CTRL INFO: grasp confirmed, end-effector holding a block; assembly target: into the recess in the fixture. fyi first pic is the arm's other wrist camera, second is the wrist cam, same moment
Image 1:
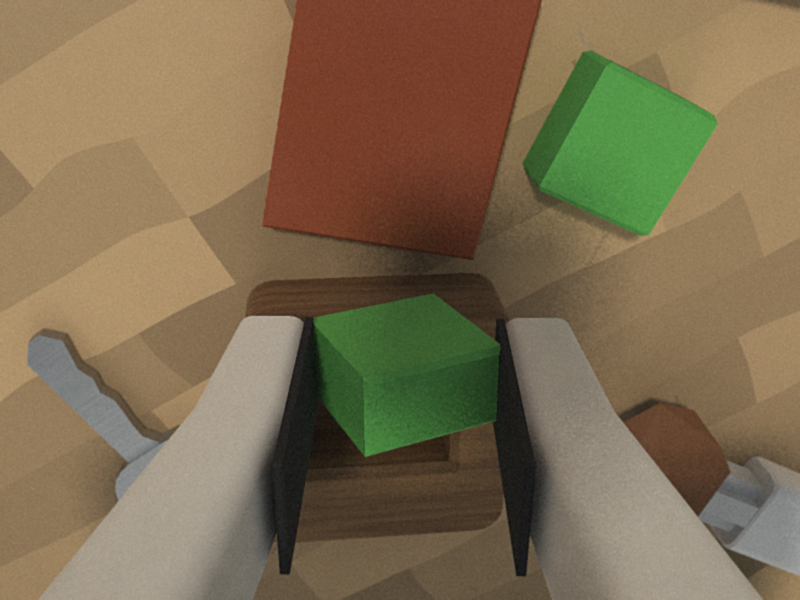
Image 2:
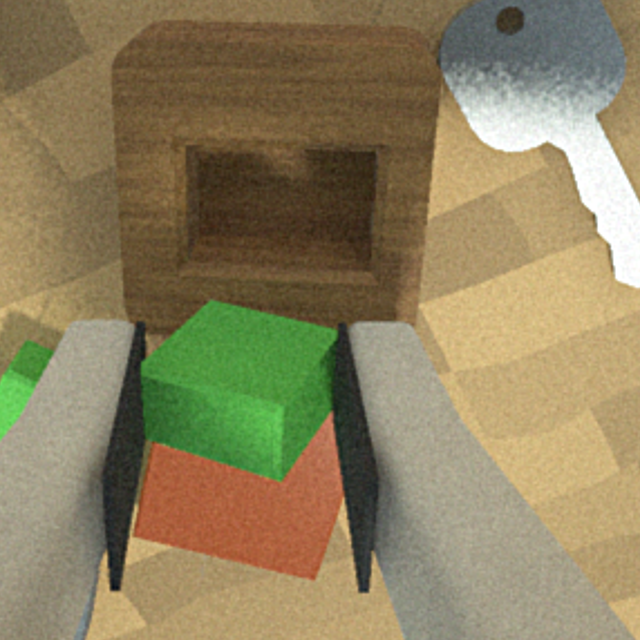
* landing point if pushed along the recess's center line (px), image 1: (369, 324)
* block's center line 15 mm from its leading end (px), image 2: (230, 399)
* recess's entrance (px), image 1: (373, 426)
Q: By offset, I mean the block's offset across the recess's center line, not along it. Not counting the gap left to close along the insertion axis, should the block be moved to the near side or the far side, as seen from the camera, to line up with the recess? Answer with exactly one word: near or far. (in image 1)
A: far
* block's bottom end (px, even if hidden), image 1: (371, 338)
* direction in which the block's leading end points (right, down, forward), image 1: [-0.44, -0.36, 0.82]
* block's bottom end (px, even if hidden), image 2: (276, 347)
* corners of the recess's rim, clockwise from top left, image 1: (290, 384), (453, 376), (450, 466), (295, 475)
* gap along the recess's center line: 5 mm
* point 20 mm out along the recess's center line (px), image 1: (382, 500)
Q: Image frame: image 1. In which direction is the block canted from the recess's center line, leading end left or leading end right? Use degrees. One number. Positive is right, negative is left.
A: -20
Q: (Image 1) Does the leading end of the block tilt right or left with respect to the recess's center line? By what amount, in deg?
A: 20° left
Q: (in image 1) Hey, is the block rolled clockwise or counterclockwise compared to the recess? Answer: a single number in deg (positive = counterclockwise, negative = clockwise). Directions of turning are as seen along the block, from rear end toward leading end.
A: 0
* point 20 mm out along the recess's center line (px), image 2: (266, 270)
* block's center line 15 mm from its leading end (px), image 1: (414, 380)
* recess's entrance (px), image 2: (278, 213)
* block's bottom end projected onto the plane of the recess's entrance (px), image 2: (278, 332)
